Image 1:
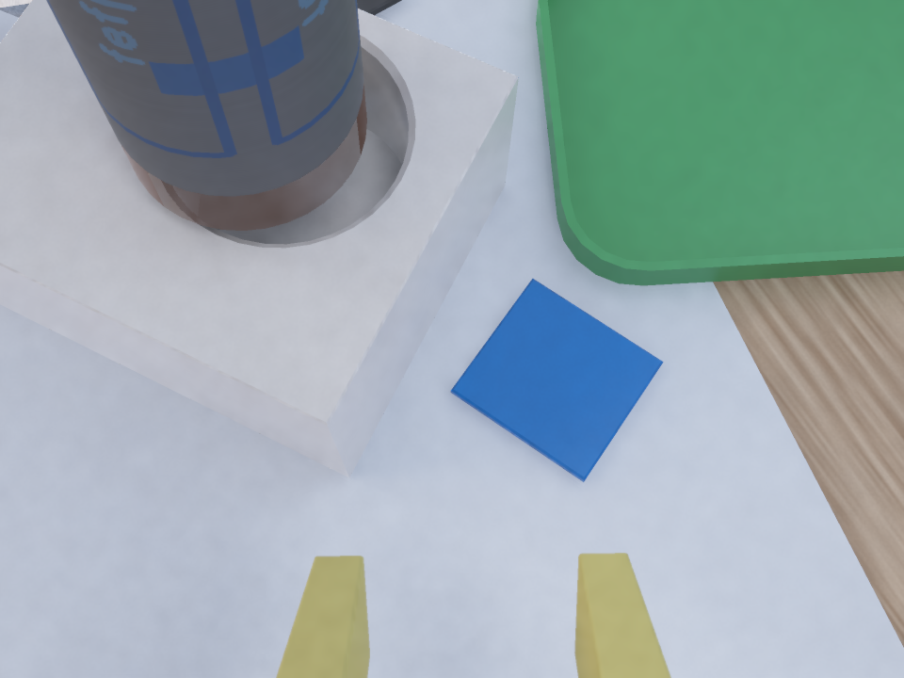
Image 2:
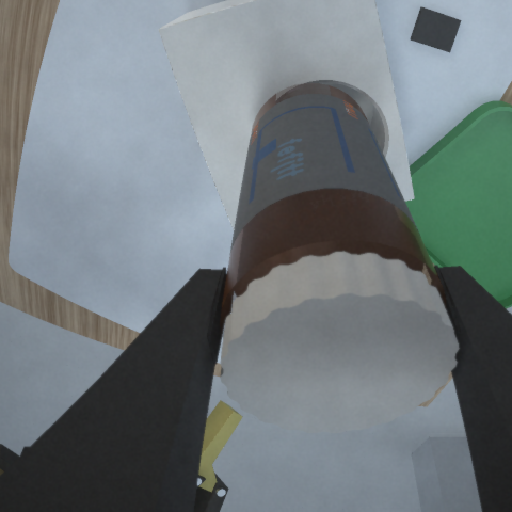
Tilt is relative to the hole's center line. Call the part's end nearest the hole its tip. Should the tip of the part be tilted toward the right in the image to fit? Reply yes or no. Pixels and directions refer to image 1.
yes
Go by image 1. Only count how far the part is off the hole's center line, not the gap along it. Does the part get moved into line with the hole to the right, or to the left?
right
